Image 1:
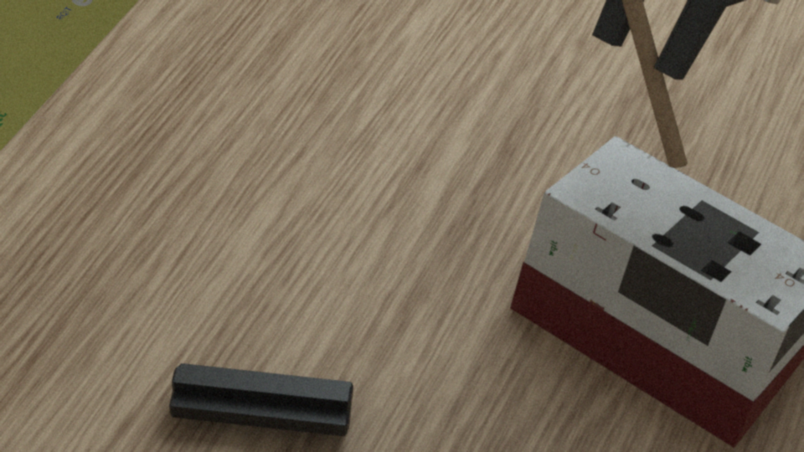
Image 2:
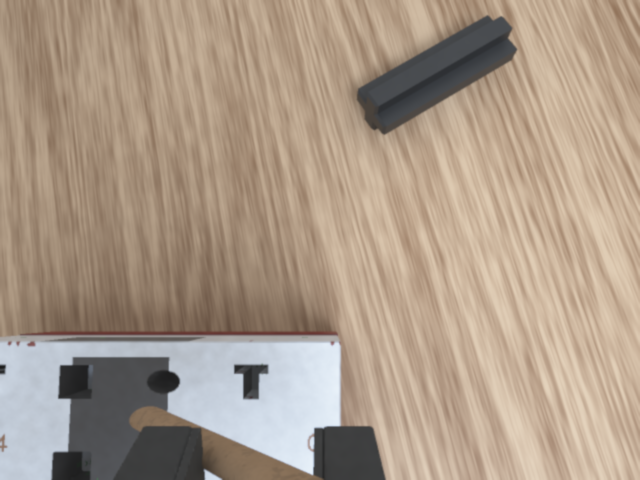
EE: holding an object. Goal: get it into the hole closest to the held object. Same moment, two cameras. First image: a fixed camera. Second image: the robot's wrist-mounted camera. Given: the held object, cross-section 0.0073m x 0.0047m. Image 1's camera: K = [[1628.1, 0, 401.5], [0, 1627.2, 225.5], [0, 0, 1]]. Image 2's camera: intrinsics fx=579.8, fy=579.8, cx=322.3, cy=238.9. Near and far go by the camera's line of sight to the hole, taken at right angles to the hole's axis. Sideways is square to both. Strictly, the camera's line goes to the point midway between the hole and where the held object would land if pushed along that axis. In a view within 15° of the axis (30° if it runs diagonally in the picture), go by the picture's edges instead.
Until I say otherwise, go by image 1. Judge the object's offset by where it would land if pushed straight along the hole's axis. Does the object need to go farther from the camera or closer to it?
Closer to the camera, by 4.9 mm.
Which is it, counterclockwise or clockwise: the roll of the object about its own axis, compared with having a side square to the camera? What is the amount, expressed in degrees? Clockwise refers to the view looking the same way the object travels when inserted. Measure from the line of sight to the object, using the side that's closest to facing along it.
Clockwise, 34°
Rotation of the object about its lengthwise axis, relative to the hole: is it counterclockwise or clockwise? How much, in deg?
0°
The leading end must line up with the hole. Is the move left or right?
Right
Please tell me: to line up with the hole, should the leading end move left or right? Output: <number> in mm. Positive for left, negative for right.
-3.4
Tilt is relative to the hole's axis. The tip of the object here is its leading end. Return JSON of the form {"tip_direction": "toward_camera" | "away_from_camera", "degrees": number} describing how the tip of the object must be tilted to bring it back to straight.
{"tip_direction": "away_from_camera", "degrees": 12}
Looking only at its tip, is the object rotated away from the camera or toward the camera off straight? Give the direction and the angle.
Toward the camera, 12°
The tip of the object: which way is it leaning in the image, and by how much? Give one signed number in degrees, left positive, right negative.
-32°
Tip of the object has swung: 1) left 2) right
2
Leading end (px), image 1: (678, 165)
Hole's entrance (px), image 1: (662, 240)
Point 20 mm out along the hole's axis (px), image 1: (677, 196)
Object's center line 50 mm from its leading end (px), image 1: (640, 30)
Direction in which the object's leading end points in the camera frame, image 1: [0.31, 0.90, 0.31]
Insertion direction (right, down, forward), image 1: [-0.16, 0.75, 0.64]
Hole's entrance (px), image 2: (163, 381)
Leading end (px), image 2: (147, 418)
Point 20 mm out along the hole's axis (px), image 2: (138, 393)
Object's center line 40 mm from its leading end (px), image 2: (233, 461)
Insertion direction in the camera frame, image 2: [0.00, 0.12, 0.99]
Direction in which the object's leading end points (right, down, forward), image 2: [-0.56, 0.10, 0.82]
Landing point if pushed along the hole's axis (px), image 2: (181, 396)
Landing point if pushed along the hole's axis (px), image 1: (656, 229)
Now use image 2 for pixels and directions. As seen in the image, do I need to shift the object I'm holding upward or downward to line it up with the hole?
upward
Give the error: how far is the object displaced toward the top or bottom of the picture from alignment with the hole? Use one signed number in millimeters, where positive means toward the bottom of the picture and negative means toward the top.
+5.4 mm
